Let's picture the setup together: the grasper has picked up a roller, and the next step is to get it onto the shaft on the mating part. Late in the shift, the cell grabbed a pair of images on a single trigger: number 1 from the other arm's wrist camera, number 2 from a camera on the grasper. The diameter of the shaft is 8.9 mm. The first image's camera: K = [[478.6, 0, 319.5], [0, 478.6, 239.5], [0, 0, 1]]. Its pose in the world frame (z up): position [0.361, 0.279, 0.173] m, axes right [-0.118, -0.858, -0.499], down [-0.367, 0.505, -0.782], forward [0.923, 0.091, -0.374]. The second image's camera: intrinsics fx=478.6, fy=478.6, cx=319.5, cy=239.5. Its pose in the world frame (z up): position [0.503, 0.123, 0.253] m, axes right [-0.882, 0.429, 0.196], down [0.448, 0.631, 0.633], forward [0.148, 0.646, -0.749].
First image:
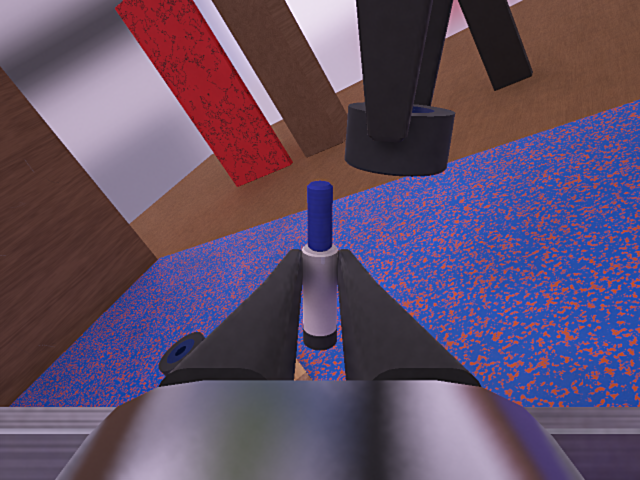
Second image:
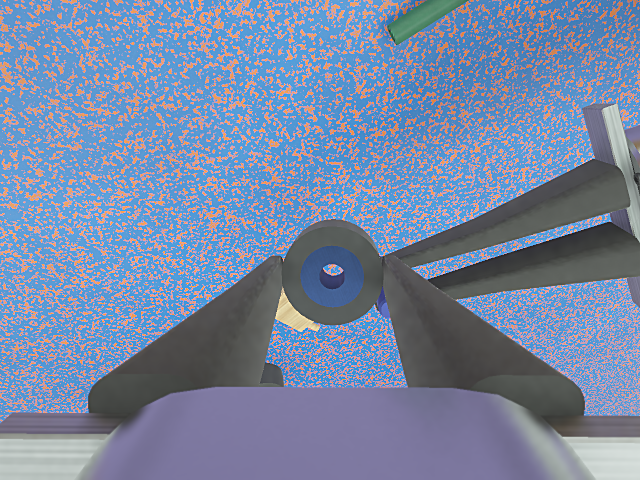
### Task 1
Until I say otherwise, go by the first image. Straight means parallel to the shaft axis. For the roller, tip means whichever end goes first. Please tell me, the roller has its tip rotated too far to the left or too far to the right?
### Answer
Too far to the left.
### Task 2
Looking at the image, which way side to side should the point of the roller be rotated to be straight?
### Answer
Right
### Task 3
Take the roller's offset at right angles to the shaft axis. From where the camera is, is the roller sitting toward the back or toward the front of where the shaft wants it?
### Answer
back
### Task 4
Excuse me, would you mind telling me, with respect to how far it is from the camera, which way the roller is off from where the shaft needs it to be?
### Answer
Too far from the camera
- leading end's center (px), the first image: (394, 164)
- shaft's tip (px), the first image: (319, 183)
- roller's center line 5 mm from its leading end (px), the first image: (396, 150)
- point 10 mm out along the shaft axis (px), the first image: (319, 154)
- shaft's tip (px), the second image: (389, 309)
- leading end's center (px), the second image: (333, 264)
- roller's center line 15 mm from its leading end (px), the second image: (332, 273)
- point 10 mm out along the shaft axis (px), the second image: (392, 318)
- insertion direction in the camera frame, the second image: [0.02, -0.22, 0.97]
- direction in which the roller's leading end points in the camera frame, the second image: [0.06, -0.18, 0.98]
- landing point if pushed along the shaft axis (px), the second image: (333, 262)
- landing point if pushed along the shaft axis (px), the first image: (394, 172)
